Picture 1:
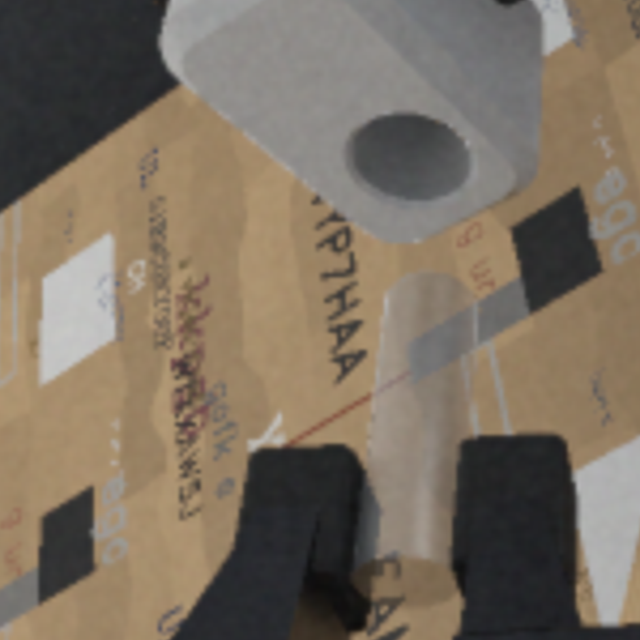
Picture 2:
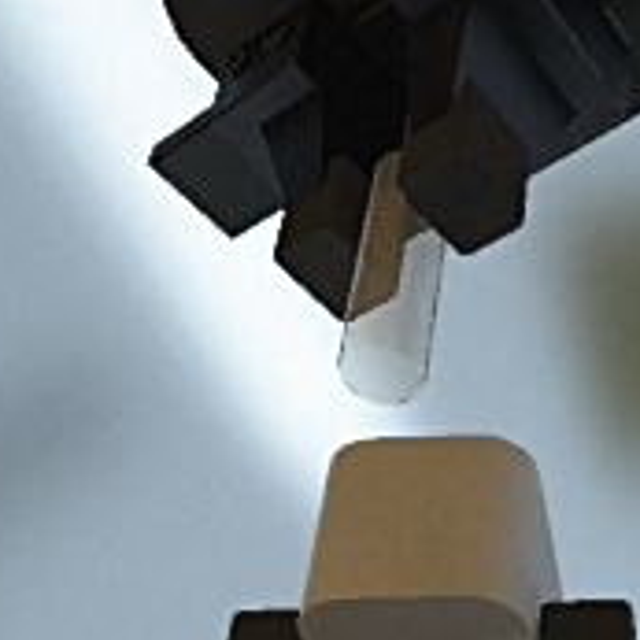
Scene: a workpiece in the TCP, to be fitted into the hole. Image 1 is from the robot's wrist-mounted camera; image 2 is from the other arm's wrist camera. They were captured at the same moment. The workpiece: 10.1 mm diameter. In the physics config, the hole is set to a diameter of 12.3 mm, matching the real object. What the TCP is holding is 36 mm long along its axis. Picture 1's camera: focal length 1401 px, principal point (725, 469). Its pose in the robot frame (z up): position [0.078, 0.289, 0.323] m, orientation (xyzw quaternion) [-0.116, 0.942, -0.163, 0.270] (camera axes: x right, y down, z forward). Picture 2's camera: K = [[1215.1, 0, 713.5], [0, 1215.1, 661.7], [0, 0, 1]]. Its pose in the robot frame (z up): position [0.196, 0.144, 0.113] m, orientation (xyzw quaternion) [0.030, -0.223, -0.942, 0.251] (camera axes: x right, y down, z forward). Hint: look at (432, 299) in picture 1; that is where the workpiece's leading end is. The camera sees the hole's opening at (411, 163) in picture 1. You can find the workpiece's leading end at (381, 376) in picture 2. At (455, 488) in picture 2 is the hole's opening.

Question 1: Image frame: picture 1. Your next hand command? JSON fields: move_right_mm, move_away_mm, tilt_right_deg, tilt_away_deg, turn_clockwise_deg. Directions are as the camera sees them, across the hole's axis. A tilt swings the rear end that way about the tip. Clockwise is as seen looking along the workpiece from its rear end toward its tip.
{"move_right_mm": -3.7, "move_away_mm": -13.2, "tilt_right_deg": 0, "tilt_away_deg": 0, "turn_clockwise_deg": 0}
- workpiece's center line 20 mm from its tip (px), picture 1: (418, 448)
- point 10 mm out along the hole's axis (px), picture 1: (403, 233)
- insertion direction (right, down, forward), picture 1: [-0.04, -0.83, 0.56]
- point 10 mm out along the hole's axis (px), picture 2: (462, 427)
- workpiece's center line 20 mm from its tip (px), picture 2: (401, 262)
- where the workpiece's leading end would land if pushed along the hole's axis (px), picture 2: (373, 419)
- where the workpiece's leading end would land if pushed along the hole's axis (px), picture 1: (437, 254)
